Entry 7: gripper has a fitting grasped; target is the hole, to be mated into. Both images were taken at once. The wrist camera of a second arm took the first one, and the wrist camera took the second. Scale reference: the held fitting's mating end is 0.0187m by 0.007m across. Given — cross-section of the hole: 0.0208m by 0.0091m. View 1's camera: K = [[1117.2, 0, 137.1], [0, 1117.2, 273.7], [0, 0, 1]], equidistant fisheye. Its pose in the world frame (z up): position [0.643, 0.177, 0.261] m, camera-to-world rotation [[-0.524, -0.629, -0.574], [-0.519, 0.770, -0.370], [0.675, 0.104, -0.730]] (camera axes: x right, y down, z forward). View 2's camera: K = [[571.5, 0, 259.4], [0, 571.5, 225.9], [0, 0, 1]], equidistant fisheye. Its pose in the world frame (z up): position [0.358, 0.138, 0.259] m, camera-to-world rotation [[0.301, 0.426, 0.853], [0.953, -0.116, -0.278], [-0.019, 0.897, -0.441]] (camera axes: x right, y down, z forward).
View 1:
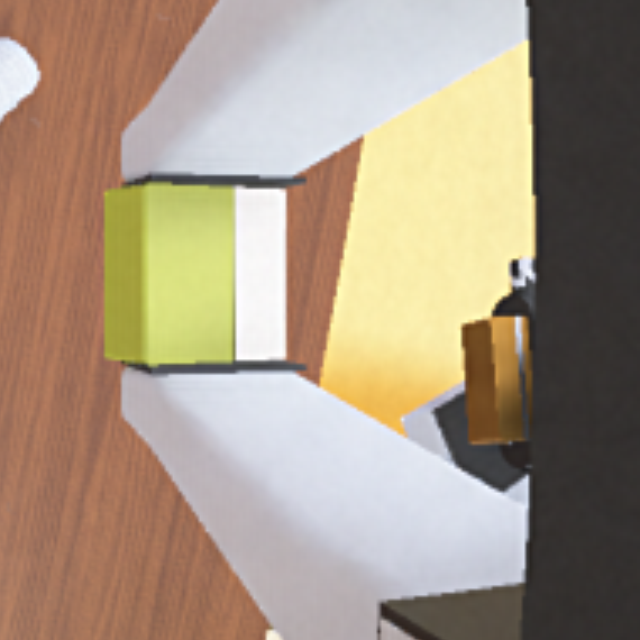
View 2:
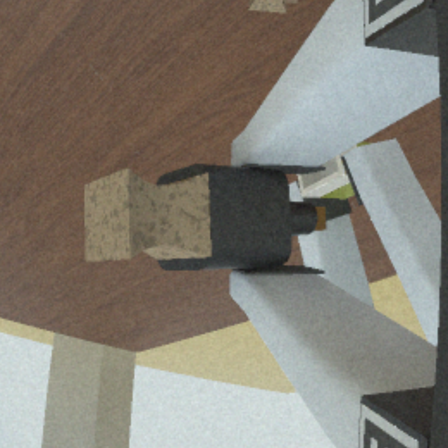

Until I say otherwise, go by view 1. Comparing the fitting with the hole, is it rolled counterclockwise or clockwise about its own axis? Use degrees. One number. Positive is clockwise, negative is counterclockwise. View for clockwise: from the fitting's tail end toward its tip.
+11
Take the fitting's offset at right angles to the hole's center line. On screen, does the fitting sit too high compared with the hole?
No
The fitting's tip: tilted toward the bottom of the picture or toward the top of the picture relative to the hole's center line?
up
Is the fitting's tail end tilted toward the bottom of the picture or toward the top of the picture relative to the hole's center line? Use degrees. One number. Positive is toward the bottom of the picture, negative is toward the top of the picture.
+3
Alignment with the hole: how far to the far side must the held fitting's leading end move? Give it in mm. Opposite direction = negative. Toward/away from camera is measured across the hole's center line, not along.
+23.7
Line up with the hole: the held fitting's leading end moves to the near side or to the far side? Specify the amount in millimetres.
23.7 mm to the far side
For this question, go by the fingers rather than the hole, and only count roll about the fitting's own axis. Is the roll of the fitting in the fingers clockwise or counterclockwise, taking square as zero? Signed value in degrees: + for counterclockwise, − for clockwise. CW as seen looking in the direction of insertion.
+5
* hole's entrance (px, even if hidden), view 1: (260, 274)
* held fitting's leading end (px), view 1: (480, 381)
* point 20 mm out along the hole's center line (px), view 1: (360, 274)
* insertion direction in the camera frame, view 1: [-0.89, 0.00, -0.46]
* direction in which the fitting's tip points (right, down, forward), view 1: [-0.89, -0.06, -0.45]
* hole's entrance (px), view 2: (318, 168)
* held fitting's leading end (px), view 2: (306, 221)
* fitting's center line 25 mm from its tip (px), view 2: (240, 220)
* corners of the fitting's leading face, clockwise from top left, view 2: (287, 212), (325, 207), (326, 229), (288, 233)
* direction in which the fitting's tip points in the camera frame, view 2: [0.79, 0.00, 0.61]
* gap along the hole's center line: 23.6 mm
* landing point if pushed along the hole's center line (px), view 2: (360, 221)
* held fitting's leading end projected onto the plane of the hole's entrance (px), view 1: (359, 390)
